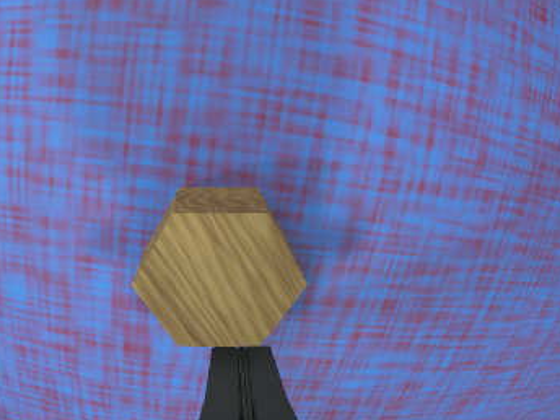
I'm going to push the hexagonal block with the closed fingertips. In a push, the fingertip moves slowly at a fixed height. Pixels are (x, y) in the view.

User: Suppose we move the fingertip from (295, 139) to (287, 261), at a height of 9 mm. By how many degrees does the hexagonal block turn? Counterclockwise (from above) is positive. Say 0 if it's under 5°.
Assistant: -37
